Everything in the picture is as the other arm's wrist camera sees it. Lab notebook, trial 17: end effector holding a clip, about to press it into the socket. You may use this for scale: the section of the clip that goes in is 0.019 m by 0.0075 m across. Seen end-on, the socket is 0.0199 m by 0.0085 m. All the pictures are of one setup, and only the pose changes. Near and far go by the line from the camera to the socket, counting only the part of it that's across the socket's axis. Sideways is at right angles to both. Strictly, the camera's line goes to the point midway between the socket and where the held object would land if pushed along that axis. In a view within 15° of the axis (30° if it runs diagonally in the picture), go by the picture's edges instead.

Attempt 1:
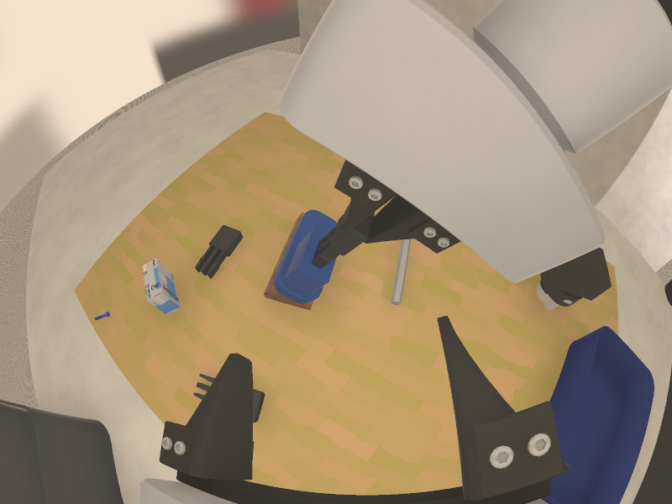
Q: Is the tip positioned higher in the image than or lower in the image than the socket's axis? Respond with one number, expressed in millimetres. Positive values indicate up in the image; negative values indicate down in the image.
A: 0.0
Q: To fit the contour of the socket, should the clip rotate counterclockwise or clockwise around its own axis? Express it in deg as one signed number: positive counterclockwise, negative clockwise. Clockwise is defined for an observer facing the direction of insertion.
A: 0
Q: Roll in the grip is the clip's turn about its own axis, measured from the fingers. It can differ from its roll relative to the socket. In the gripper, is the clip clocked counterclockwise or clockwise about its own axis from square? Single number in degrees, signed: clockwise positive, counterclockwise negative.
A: 0
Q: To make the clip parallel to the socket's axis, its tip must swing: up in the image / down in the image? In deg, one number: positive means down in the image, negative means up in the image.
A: 0
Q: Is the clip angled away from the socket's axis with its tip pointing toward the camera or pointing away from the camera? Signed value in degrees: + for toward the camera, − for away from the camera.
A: 0
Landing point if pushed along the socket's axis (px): (321,254)

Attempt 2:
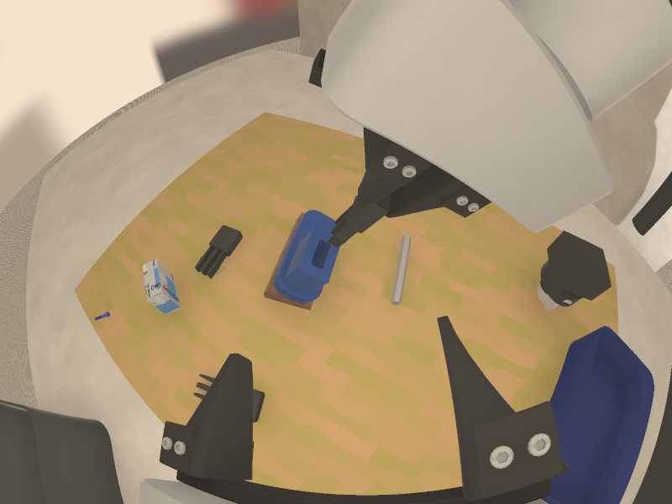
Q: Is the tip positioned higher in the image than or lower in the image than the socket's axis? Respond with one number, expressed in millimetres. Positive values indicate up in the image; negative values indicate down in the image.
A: 3.2
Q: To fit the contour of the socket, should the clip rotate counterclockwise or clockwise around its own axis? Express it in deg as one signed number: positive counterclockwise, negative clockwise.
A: 0
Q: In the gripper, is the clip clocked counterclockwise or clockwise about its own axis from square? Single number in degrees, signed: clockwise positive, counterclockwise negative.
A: 15
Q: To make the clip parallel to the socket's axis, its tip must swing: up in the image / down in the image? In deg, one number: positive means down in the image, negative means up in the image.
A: 0
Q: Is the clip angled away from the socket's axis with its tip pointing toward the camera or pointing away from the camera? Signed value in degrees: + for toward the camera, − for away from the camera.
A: 0
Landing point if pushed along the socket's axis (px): (327,242)

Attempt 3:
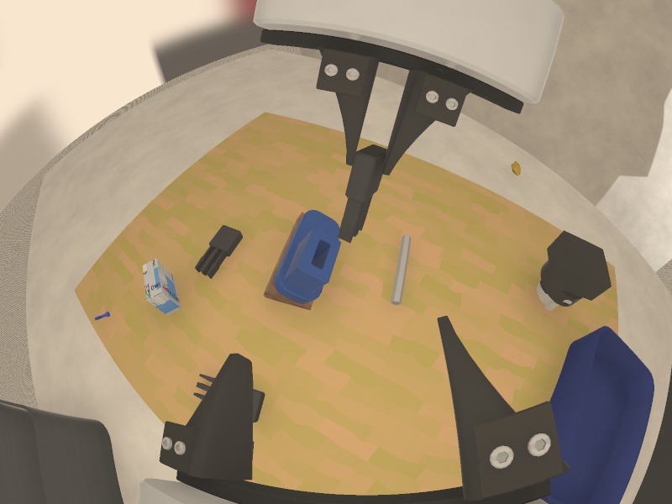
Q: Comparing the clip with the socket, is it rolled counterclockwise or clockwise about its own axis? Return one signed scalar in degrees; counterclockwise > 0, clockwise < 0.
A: -19
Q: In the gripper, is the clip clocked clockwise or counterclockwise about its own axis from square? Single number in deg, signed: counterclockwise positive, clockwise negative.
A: -19
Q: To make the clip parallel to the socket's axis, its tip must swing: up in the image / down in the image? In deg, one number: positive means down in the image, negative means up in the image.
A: -28
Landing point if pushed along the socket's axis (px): (326,252)

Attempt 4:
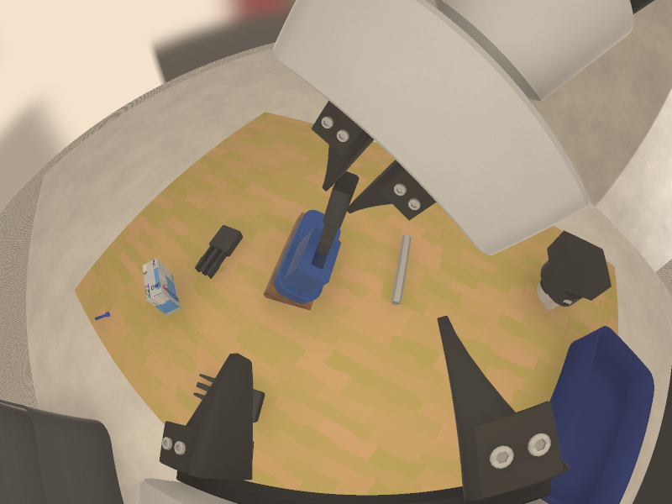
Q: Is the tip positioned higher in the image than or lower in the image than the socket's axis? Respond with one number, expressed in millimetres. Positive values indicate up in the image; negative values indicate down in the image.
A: 2.8
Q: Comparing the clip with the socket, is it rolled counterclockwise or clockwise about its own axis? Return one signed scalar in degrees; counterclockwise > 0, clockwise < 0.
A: -4
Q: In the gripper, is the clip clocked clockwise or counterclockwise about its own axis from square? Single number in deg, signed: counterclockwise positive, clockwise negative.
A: 11
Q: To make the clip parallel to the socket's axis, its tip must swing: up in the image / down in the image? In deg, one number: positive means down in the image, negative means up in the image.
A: -20
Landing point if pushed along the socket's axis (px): (323,246)

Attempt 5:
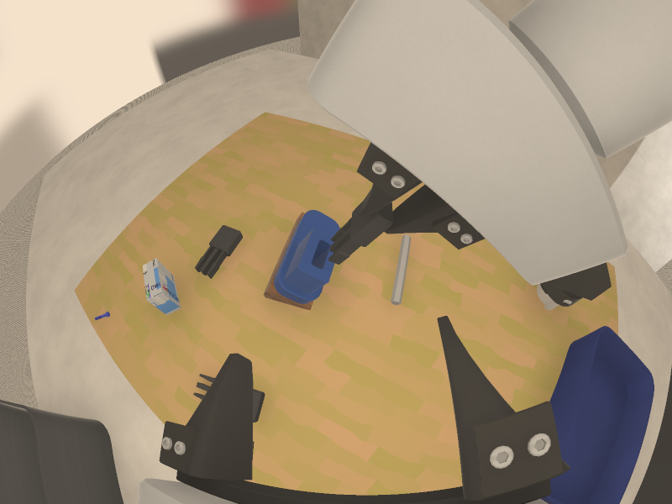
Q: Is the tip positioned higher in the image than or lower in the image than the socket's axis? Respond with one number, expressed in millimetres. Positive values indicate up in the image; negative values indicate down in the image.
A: -4.1
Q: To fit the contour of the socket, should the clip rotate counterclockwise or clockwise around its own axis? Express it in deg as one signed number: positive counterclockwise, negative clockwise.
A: -7
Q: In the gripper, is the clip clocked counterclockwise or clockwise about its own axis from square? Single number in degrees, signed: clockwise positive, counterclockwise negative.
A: -10
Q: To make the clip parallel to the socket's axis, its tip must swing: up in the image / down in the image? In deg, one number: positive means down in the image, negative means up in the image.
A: -3
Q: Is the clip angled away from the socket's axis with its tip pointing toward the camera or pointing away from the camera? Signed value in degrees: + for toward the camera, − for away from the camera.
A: 7
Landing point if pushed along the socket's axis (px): (327,257)

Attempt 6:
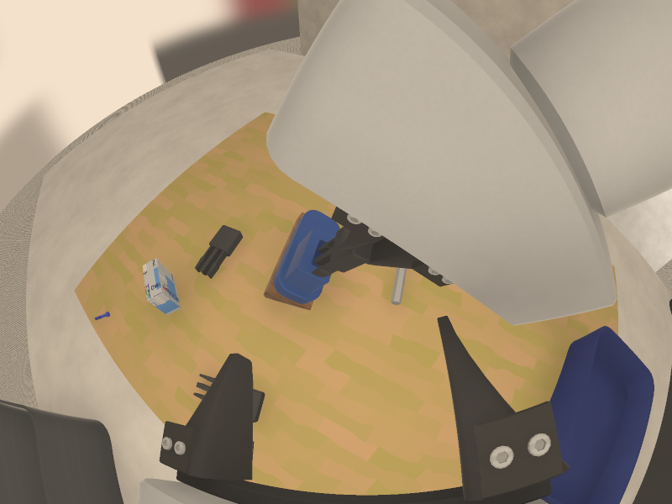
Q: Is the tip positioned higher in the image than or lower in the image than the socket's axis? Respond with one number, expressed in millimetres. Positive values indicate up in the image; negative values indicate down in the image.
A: -4.1
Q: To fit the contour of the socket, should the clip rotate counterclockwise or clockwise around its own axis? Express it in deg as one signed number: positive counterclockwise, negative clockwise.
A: -7
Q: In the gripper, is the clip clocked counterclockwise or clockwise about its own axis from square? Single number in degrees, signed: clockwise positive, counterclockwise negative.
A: -7
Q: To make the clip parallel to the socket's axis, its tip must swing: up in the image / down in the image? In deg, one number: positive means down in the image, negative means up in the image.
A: 4
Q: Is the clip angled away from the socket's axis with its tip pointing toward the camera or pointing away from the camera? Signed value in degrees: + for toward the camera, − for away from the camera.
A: -4
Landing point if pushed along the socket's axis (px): (318,264)

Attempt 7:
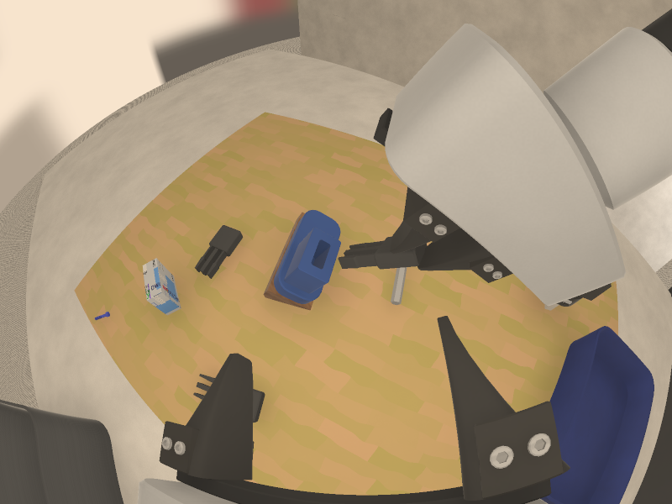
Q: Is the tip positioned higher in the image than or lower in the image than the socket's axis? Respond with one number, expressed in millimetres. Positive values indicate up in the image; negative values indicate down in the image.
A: -11.1
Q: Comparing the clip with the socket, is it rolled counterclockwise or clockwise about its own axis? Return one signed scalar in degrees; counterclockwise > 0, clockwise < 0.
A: -26
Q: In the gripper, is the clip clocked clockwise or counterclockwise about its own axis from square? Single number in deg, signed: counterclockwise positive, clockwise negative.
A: -26
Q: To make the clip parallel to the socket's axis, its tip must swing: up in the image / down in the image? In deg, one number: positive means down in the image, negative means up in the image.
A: 24
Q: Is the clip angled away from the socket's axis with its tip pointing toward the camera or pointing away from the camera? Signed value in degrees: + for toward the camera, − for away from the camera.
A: 13
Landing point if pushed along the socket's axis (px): (339,261)

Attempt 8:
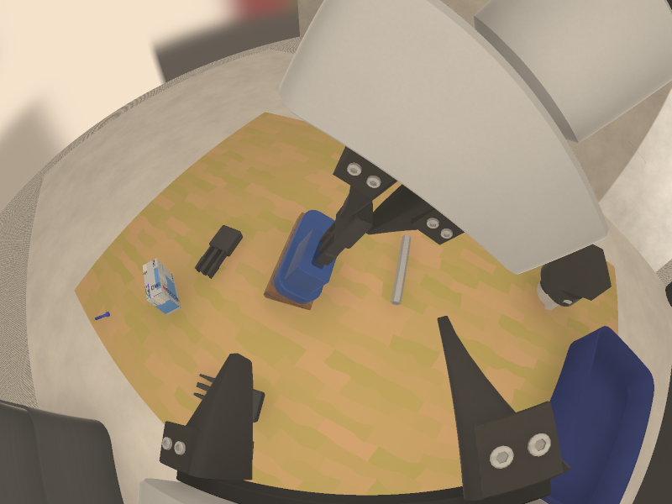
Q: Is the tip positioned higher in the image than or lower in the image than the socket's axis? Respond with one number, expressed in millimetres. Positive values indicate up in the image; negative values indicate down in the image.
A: -0.3
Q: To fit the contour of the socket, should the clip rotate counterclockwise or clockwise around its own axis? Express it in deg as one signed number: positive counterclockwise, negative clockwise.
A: -10
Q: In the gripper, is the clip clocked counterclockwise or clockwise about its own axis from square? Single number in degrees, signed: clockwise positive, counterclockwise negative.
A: -10
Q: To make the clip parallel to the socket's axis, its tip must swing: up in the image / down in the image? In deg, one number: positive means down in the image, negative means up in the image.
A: -5
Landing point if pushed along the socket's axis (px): (321,254)
